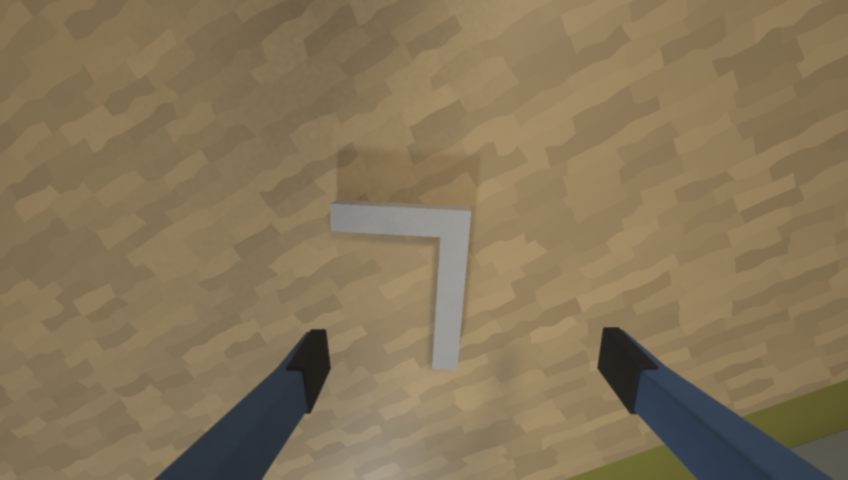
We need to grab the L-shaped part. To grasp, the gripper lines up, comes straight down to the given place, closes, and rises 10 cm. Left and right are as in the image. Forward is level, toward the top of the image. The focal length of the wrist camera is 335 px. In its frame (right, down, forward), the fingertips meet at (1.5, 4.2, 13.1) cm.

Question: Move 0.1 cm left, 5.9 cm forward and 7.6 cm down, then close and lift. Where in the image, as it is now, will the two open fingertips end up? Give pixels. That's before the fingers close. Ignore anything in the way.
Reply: (359, 178) and (547, 174)

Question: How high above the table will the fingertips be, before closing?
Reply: 0.8 cm

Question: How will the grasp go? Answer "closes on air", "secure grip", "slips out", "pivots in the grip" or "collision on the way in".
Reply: closes on air

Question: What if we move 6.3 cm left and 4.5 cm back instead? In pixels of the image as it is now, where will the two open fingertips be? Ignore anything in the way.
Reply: (194, 435) and (434, 436)

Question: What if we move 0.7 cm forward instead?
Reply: (327, 333) and (601, 332)

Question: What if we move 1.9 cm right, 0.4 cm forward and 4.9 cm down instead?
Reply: (391, 287) and (592, 285)

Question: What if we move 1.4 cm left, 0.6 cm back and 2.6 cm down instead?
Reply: (317, 327) and (540, 326)

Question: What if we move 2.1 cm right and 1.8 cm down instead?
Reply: (387, 326) and (628, 324)

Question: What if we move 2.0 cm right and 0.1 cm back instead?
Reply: (379, 352) and (651, 351)

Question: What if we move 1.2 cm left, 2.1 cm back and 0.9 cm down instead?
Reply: (311, 377) and (553, 376)
